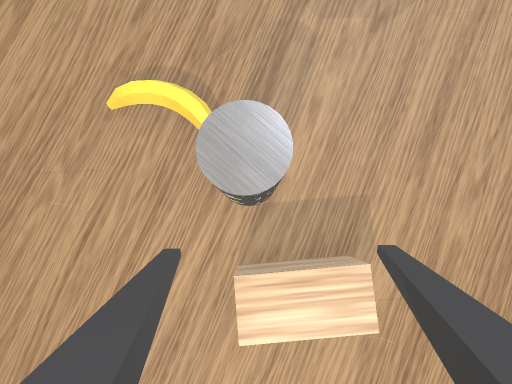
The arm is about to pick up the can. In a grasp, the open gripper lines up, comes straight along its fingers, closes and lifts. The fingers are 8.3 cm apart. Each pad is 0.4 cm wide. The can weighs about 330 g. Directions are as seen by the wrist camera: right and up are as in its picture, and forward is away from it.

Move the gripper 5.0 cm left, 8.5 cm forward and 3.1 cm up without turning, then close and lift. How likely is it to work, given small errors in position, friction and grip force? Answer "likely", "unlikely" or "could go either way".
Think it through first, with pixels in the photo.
Open fingertips: (145, 184) and (258, 182)
Their height above the table: 10.2 cm
Way in: a finger hits the can at (258, 192).
Answer: unlikely

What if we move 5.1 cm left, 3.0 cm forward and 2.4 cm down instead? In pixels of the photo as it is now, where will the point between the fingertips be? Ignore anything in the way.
(178, 283)

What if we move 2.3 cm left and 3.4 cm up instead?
(225, 170)

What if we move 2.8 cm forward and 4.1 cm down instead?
(274, 316)
